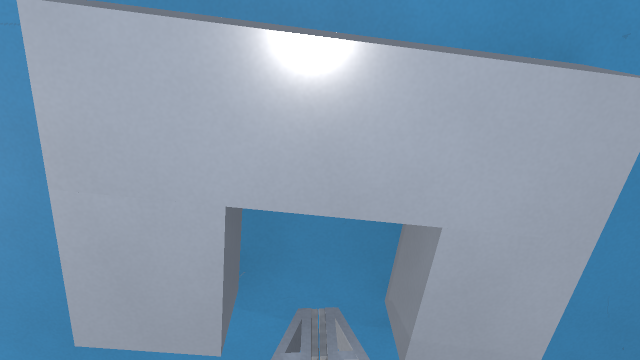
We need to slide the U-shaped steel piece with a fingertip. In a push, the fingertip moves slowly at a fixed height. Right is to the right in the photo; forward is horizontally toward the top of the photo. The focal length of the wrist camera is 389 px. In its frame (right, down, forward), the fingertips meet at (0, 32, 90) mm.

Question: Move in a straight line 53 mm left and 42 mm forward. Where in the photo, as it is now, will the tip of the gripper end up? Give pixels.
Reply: (30, 143)

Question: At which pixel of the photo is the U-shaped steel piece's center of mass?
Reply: (333, 186)

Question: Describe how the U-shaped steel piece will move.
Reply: It slides, and turns clockwise by about 40° (seen from above).

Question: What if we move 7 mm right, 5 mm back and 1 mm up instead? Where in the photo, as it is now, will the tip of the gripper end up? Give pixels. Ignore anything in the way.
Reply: (347, 334)

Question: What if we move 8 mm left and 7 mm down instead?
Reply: (284, 299)
